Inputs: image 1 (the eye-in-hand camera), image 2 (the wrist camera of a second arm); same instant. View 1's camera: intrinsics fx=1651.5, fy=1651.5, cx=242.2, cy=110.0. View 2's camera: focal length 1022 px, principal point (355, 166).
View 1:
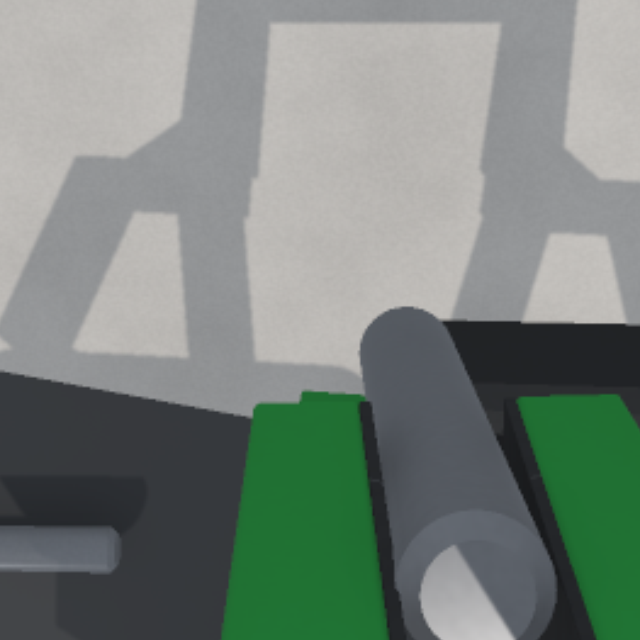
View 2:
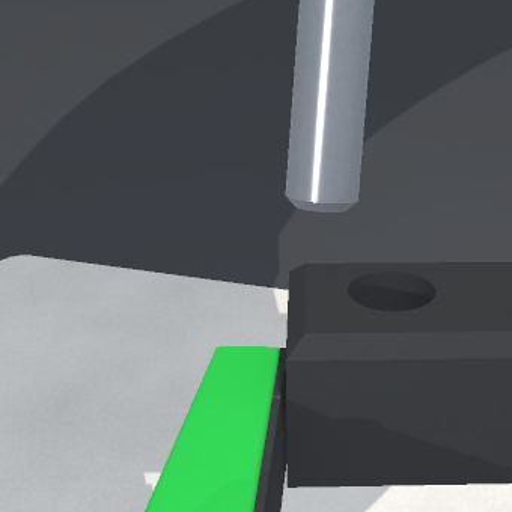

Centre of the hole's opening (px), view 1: (482, 475)
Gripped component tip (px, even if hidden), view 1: (405, 350)
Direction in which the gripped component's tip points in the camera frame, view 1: [0.04, -0.06, 1.00]
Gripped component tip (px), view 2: (321, 208)
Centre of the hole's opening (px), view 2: (391, 290)
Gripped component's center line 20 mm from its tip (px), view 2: (334, 31)
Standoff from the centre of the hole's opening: 3 mm
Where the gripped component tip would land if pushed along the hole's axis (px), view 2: (321, 235)
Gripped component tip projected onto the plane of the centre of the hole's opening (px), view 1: (406, 334)
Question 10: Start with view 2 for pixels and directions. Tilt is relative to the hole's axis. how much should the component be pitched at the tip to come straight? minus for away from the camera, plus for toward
-13.6°
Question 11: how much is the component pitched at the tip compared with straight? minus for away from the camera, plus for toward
+13.6°
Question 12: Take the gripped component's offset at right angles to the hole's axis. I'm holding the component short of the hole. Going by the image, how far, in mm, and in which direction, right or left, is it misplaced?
8 mm, left
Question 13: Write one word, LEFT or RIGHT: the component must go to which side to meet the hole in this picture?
RIGHT
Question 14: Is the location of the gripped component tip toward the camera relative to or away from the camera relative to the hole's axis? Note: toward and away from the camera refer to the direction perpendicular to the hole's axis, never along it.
Away
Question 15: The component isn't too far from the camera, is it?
Yes, it is.
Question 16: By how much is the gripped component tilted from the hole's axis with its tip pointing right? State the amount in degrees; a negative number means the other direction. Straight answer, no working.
-3.8
